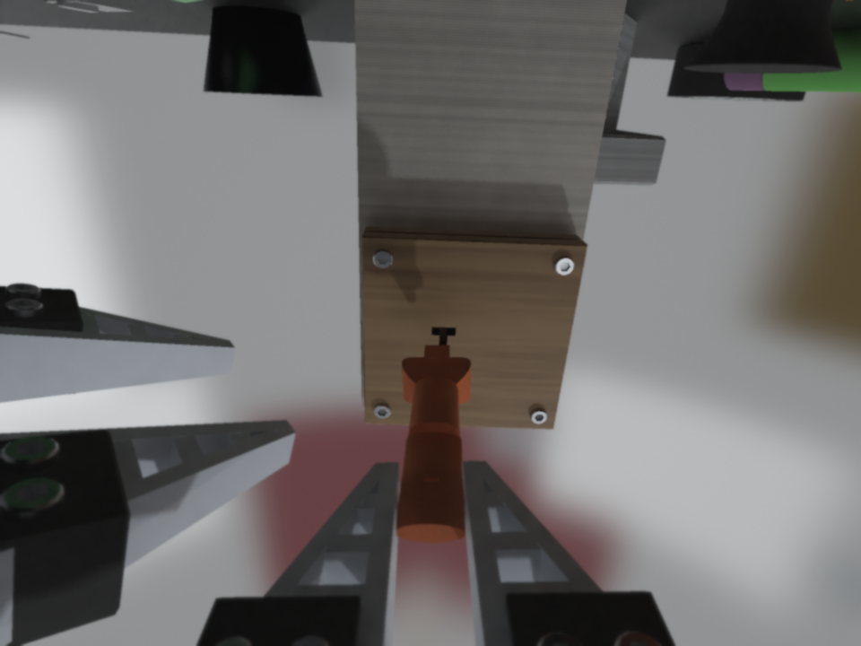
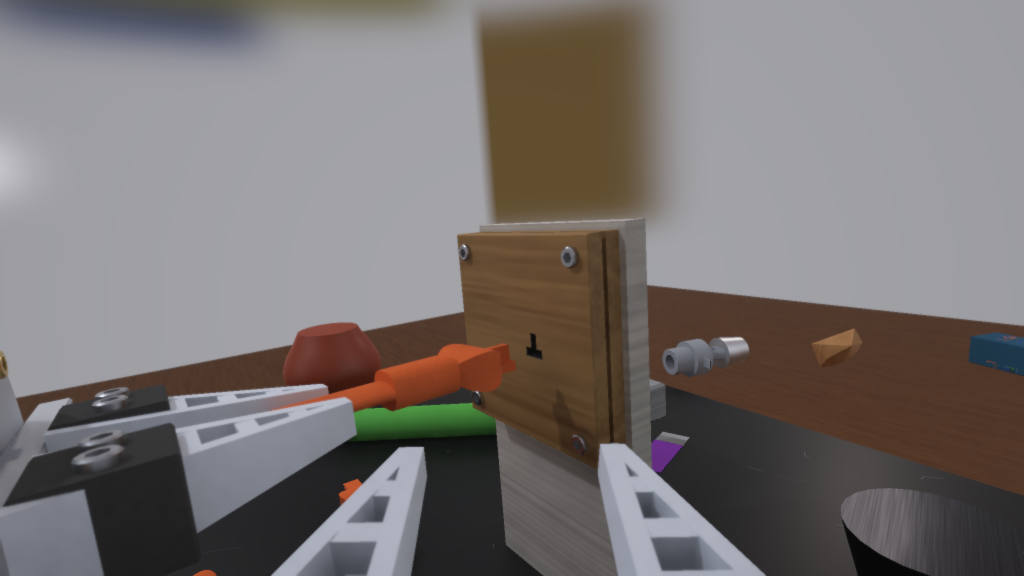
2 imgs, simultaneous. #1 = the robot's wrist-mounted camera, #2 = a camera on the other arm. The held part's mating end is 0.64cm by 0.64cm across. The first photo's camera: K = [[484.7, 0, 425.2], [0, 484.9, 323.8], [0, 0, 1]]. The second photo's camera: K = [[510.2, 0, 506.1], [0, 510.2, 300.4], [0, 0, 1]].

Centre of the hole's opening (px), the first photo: (443, 338)
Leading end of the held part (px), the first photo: (437, 355)
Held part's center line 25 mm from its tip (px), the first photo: (435, 412)
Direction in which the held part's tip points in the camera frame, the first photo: [0.04, -0.43, 0.90]
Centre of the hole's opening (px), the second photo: (533, 345)
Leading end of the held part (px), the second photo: (507, 355)
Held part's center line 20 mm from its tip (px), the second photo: (440, 374)
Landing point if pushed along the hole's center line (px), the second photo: (538, 347)
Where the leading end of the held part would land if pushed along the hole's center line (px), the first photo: (436, 337)
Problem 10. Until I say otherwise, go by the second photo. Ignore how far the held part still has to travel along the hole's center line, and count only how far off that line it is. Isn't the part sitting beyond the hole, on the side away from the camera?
No
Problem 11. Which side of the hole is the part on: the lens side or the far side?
the lens side
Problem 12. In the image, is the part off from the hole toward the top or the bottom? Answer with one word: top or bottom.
bottom
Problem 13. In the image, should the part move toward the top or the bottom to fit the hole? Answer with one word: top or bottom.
top
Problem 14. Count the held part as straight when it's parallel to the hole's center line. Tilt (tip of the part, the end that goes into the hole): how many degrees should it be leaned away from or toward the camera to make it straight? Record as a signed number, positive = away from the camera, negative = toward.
-2.7°
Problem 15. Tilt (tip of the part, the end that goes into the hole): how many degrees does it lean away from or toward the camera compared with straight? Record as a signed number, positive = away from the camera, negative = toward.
2.7°
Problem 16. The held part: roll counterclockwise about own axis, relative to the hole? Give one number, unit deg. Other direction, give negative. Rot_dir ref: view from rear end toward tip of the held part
+3.4
